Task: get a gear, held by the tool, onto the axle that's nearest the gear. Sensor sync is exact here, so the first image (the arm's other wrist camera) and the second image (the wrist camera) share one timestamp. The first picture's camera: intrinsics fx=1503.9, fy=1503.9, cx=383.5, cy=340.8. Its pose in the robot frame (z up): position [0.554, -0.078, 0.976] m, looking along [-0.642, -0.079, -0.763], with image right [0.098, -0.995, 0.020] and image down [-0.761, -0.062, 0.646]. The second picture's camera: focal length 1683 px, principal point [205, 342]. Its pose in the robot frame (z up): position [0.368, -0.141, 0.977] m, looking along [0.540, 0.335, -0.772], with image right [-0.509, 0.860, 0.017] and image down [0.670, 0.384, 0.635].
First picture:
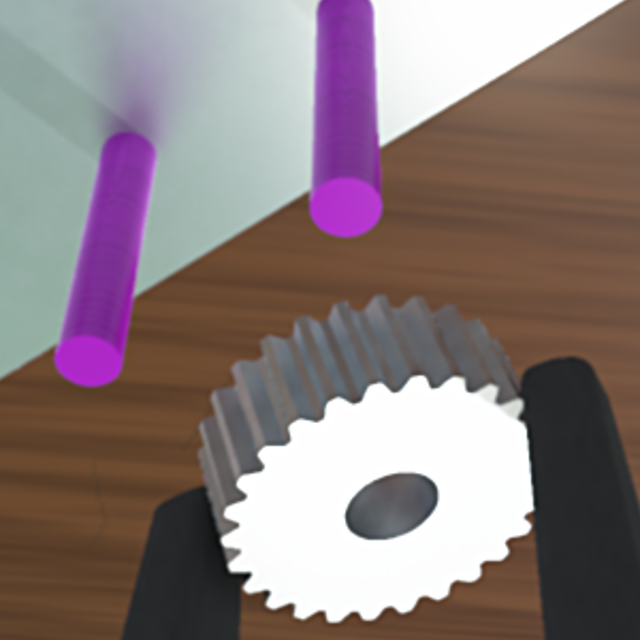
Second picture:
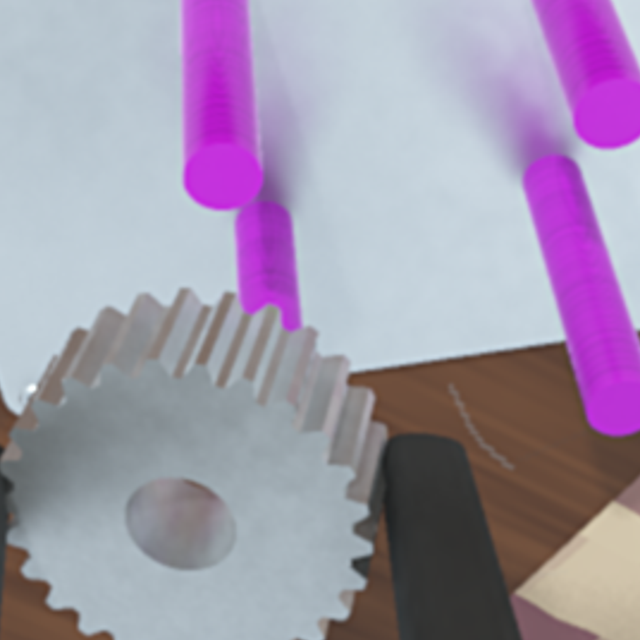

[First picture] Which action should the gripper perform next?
Tilt the gear's tail end 15° to the left, pivoting on its leading end. Shift the gear 1.2 mm to the left and 2.3 mm away from the viewer. Then slide it straight on.
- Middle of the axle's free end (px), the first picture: [345, 207]
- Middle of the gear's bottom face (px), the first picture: [358, 422]
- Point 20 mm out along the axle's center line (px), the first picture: [345, 314]
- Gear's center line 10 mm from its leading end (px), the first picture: [387, 495]
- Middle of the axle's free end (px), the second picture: [222, 177]
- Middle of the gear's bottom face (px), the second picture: [210, 446]
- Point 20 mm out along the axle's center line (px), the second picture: [227, 295]
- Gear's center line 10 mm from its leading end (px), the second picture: [184, 514]
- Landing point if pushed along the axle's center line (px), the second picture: [203, 190]
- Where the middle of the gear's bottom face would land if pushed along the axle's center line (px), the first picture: [355, 191]
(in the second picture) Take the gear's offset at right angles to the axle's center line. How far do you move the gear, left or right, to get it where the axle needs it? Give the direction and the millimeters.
2.1 mm right
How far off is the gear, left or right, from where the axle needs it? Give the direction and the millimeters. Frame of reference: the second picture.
2.1 mm left
